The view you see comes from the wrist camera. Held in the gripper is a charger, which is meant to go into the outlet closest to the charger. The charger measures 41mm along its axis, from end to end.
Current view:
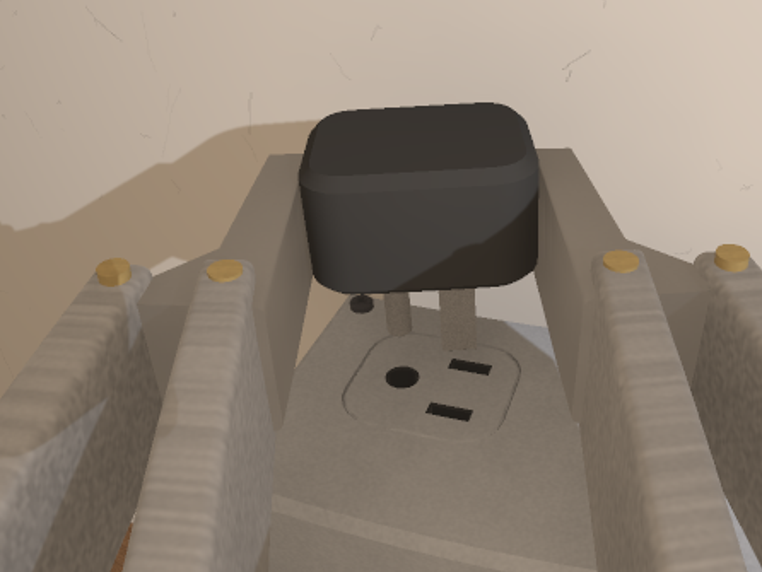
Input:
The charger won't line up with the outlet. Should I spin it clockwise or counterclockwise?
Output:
Spin it 20° clockwise.

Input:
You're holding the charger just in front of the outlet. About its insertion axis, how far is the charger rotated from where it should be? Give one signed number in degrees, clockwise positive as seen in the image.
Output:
-20°

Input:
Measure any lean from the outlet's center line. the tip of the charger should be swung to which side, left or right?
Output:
left

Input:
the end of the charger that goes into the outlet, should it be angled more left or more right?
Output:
left

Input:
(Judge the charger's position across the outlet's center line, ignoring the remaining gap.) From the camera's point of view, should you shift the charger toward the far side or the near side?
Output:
The near side
